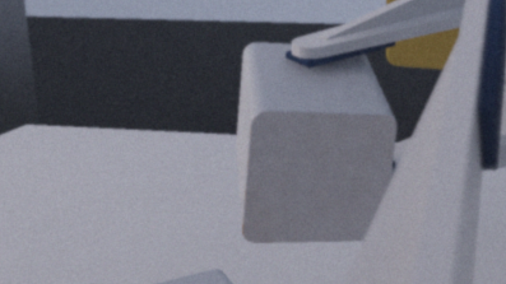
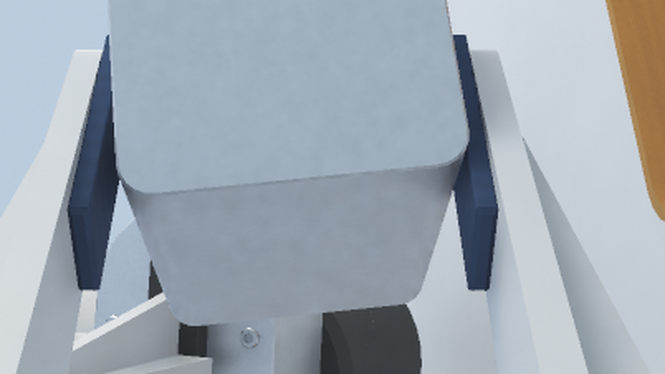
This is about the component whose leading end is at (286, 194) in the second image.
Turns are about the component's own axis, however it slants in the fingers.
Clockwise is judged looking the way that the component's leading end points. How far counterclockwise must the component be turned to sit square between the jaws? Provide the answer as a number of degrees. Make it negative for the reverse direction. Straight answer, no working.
-6
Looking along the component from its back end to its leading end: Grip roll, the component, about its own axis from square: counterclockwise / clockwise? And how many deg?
6° counterclockwise
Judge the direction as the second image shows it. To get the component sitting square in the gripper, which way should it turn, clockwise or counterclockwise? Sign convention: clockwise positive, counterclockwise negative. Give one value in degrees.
6
